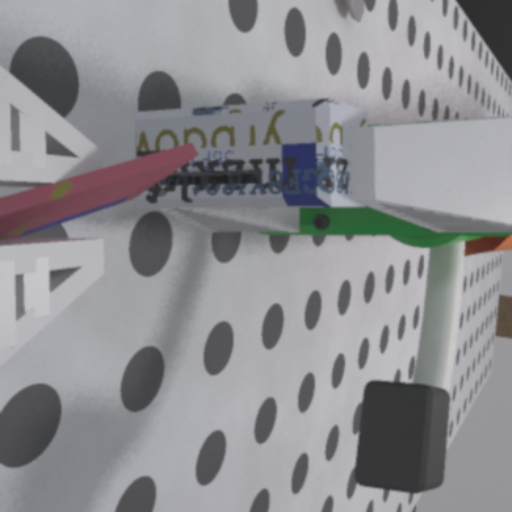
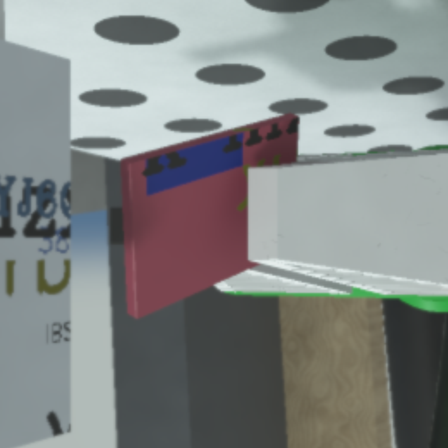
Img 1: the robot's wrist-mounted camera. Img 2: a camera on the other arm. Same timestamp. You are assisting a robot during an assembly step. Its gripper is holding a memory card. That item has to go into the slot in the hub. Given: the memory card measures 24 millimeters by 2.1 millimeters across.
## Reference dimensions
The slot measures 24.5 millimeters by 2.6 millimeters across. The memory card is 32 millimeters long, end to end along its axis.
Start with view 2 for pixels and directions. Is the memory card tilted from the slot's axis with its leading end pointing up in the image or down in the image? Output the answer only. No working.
down
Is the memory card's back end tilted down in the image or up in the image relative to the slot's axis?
up
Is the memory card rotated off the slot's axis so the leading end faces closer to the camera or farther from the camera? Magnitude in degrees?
18.6° farther
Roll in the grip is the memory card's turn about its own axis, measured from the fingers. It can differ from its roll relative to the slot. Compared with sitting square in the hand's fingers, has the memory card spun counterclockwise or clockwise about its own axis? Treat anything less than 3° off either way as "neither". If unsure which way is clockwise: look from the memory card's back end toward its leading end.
counterclockwise
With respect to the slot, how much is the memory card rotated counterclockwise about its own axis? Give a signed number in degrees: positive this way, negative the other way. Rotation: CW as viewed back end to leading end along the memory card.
18.9
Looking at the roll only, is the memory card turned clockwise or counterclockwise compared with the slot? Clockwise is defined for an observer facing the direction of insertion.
counterclockwise
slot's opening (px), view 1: [203, 177]
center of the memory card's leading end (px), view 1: [161, 172]
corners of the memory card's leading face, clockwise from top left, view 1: [128, 188], [192, 142], [199, 154], [133, 199]
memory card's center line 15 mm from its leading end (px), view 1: [70, 201]
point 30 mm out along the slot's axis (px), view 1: [69, 169]
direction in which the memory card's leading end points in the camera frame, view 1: [0.58, -0.34, 0.74]
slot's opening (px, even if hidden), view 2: [43, 211]
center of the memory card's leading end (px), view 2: [128, 242]
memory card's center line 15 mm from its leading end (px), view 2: [212, 212]
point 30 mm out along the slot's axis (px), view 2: [190, 219]
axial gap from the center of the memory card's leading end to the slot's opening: 16 mm
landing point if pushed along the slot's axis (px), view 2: [42, 242]
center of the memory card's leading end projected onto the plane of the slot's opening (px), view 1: [220, 176]
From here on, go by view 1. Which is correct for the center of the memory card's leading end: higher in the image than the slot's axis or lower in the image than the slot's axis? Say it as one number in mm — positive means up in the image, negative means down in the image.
0
